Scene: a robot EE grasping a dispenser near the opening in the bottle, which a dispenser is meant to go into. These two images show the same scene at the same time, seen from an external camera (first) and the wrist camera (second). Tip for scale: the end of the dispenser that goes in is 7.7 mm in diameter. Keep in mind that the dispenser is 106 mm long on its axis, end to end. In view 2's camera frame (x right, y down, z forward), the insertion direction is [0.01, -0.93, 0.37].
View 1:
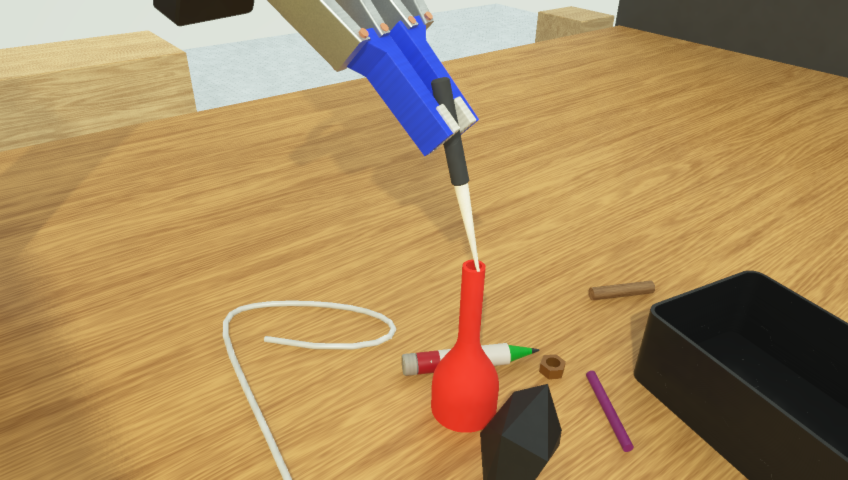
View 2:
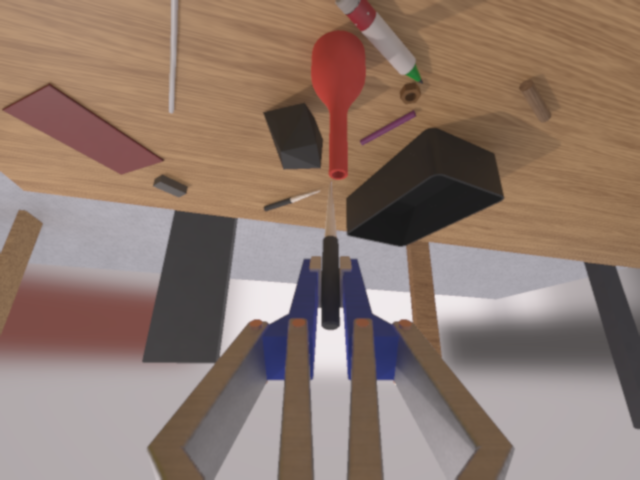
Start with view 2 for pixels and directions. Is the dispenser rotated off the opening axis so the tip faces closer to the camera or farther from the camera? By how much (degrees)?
farther, 16.5 degrees
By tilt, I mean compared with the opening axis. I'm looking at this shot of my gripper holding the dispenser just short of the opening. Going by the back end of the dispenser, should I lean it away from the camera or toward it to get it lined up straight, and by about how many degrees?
Away from the camera, 16.5°
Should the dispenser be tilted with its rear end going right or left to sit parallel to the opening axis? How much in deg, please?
left, 0.7 degrees
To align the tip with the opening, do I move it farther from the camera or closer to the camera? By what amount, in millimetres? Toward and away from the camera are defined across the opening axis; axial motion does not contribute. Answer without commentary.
closer, 6 mm
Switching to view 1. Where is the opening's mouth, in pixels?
(474, 265)
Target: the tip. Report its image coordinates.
(478, 271)
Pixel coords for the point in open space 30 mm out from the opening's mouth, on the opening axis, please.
(477, 219)
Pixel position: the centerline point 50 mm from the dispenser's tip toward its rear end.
(461, 185)
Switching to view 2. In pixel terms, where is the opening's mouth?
(338, 174)
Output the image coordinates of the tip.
(330, 181)
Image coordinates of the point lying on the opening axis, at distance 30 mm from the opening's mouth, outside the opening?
(338, 214)
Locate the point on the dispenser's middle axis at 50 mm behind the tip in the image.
(330, 237)
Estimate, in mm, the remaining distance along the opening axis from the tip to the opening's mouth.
2 mm
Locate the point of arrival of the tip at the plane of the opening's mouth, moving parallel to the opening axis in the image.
(330, 179)
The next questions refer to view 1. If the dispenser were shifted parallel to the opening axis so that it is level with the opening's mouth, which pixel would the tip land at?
(478, 273)
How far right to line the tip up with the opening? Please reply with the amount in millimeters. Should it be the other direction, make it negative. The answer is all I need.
-3
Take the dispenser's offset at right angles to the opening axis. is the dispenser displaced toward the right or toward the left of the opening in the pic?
toward the right
